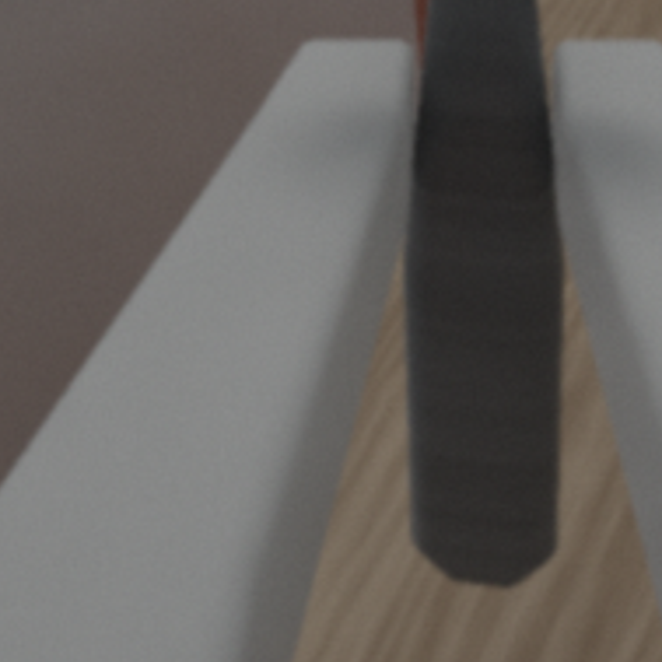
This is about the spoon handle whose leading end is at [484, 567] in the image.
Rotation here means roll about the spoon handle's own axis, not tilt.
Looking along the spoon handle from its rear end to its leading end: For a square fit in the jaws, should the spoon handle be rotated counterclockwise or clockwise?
Counterclockwise

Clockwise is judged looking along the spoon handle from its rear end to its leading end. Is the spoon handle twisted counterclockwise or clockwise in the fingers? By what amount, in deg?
Clockwise, 10°

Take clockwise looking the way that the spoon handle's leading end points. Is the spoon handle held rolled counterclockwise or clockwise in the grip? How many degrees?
Clockwise, 10°

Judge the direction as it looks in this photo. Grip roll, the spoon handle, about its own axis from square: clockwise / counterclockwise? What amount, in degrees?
Clockwise, 10°
